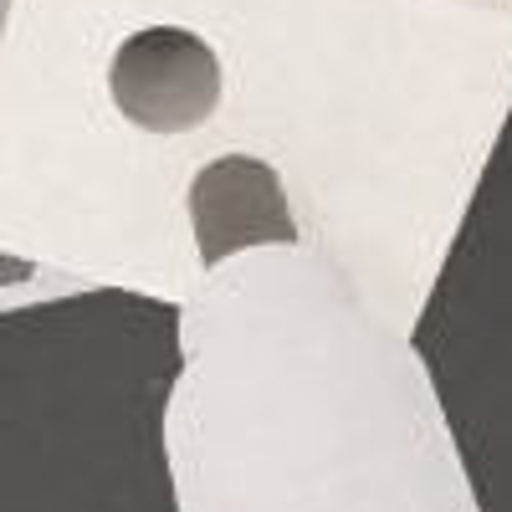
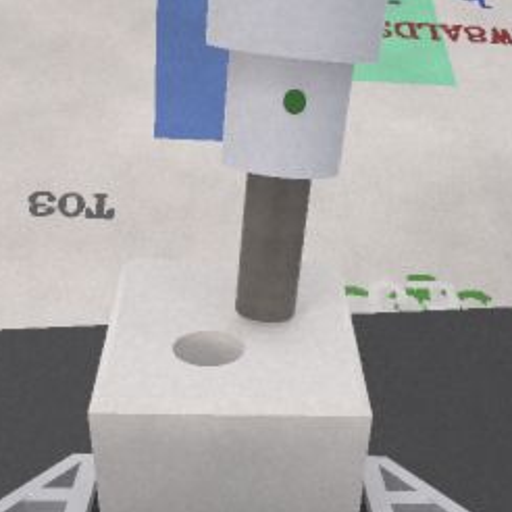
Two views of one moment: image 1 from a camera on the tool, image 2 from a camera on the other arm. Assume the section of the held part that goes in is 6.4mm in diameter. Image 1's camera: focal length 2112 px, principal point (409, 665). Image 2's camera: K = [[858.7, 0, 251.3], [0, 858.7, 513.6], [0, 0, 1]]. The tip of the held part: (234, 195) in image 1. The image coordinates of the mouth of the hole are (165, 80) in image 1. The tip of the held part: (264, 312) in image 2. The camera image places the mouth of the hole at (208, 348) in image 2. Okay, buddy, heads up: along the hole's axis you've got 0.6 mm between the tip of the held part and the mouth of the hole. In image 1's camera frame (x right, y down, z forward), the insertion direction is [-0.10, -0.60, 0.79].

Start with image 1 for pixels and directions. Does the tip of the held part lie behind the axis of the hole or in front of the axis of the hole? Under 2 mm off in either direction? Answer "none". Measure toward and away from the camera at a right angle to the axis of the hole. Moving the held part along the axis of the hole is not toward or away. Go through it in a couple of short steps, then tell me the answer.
Image 1: tip at (234, 195), hole at (165, 80)
Image 2: tip at (264, 312), hole at (208, 348)
Let g be the gap along the axis, d the offset away from image 1's camera, and s the offset to the right in image 1
s ≈ 4.0 mm
In image 1 it looks 7.3 mm out along the axis: 0.37 g + 0.93 d - 0.04 s = 7.3
In image 2 it looks 3.6 mm out along the axis: 0.87 g + 0.17 d + 0.46 s = 3.6
Solving: g = 0.5 mm, d = 7.8 mm
So: Behind
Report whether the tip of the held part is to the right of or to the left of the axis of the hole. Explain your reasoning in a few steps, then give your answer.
Tip at (234, 195), hole at (165, 80)
Gap along the axis ≈ 0.6 mm
Pushed straight in, it lands at (234, 191)
Its miss has a component of 61.1 px to the right
Scale that way ≈ 15.48 px/mm
Offset = 61.1 / 15.48 = 3.9 mm
So: Right
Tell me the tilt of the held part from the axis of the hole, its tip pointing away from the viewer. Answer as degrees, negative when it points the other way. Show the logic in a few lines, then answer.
If it were straight, the held part would be seen about 25° from end-on
It's seen about 33° from end-on
Its rear end leans 33 - 25 = 8° away from the viewer, so its tip points toward the viewer
So: -8
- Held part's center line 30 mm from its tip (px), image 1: (317, 481)
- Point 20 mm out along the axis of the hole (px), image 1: (170, 217)
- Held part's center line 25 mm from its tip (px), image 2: (293, 45)
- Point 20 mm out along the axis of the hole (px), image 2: (206, 139)
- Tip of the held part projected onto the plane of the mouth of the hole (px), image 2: (264, 318)
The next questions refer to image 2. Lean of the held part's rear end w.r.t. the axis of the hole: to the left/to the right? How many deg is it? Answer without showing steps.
Right, 4°
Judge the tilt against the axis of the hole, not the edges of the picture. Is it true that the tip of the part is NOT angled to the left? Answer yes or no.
no
